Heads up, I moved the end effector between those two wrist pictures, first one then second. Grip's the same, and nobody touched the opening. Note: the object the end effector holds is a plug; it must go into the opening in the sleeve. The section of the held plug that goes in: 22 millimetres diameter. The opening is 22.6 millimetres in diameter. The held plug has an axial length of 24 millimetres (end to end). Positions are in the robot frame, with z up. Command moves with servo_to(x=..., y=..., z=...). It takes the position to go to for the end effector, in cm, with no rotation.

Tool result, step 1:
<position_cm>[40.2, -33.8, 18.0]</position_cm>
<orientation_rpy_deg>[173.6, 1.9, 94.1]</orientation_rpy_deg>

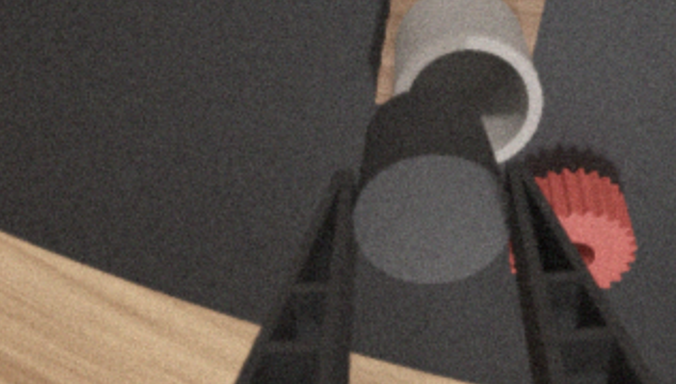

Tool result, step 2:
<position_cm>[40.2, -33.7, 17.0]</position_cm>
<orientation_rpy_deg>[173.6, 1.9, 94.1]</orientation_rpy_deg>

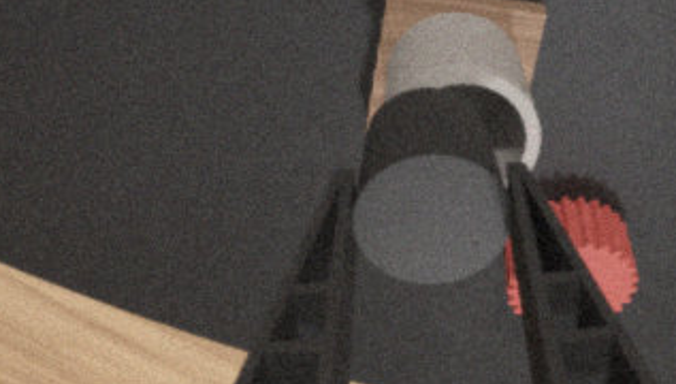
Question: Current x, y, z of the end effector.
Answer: [40.2, -33.7, 17.0]
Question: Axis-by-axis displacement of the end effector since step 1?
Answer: [0.0, 0.1, -1.0]
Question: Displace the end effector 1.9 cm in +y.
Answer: servo_to(x=40.2, y=-31.8, z=17.0)
